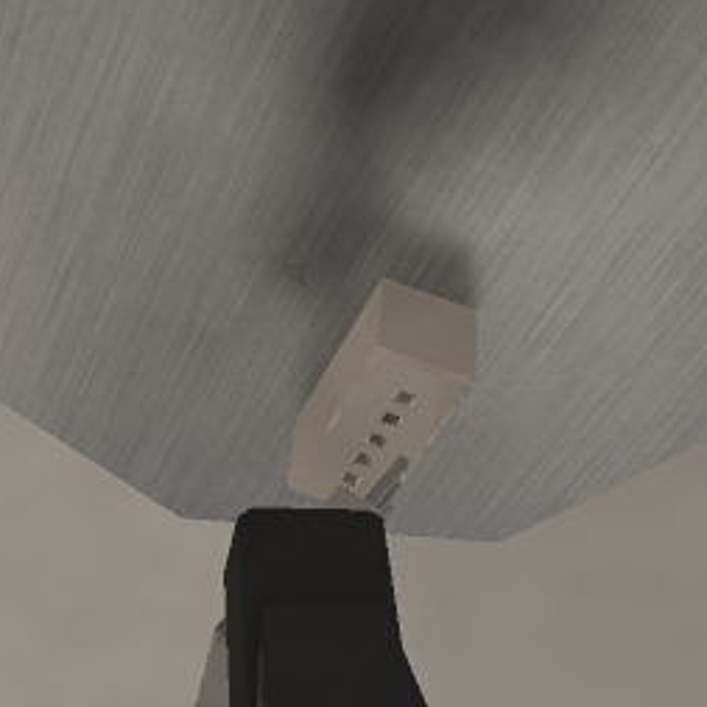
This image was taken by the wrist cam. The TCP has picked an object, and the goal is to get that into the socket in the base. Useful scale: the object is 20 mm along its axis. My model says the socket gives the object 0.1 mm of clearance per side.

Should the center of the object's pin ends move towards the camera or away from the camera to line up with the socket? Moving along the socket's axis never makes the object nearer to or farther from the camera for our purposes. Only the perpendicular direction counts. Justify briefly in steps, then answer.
Leading end at x=388, y=506, socket at x=377, y=440
Gap along the axis ≈ 3.1 mm
Pushed straight in, it lands at x=390, y=470
Its miss has a component of 28.7 px away from the camera
Scale that way ≈ 8.78 px/mm
Offset = 28.7 / 8.78 = 3.3 mm
Answer: towards
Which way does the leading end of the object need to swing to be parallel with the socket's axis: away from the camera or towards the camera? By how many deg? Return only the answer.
towards, 8°
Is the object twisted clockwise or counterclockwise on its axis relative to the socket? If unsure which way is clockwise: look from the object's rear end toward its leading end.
counterclockwise
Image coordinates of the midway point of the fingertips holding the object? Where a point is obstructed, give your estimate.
x=273, y=639
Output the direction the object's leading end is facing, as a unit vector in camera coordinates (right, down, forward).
[0.56, -0.38, 0.74]
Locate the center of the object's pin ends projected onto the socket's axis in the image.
x=374, y=476
